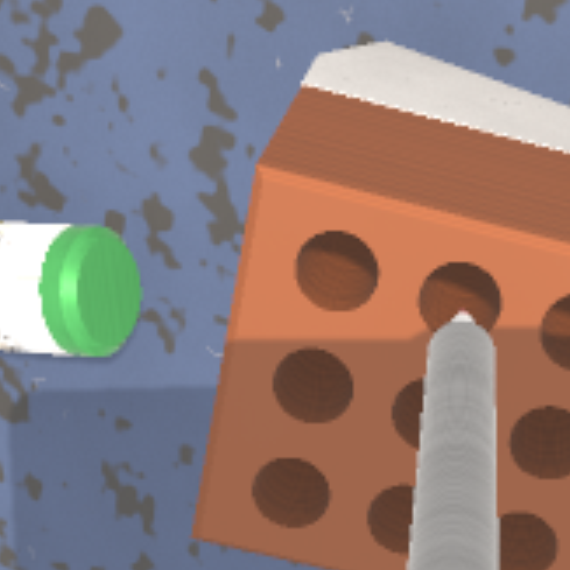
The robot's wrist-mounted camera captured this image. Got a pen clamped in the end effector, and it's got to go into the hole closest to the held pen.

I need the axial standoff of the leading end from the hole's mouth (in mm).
0.2

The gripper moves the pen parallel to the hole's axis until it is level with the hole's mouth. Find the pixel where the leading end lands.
(463, 311)

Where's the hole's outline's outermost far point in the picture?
(454, 341)

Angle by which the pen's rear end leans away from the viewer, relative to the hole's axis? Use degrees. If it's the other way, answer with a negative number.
-3

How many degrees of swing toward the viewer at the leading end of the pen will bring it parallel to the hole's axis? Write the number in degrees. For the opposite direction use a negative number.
3

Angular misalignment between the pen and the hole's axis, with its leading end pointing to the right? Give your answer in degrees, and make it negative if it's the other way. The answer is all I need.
-2

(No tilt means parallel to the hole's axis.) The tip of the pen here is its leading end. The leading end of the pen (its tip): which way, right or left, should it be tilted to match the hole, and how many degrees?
Right, 2°

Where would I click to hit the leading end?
(463, 312)

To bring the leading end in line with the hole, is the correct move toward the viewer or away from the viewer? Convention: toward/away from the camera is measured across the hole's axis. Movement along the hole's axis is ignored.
toward

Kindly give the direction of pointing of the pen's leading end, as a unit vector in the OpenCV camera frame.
[0.00, -0.47, 0.88]

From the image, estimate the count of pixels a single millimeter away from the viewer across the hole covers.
7.7

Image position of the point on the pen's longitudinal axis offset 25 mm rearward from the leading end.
(460, 379)
